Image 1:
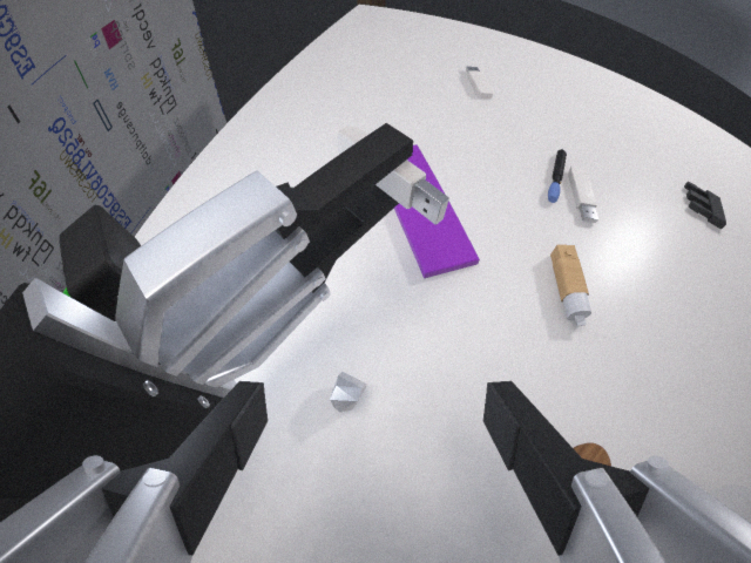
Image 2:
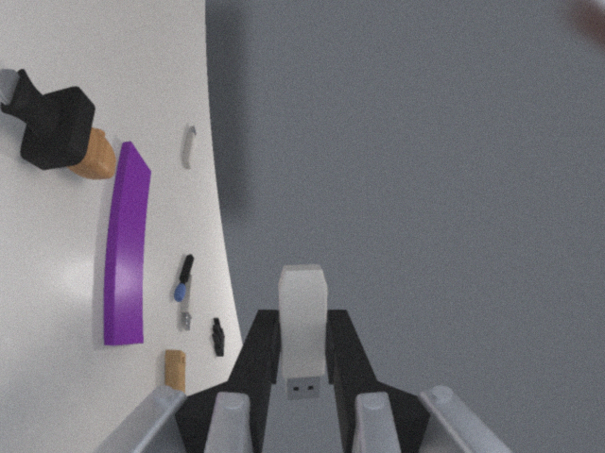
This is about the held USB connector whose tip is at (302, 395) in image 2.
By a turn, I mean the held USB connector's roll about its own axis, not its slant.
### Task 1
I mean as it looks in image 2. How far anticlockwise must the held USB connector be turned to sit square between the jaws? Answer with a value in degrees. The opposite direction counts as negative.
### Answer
-7.4
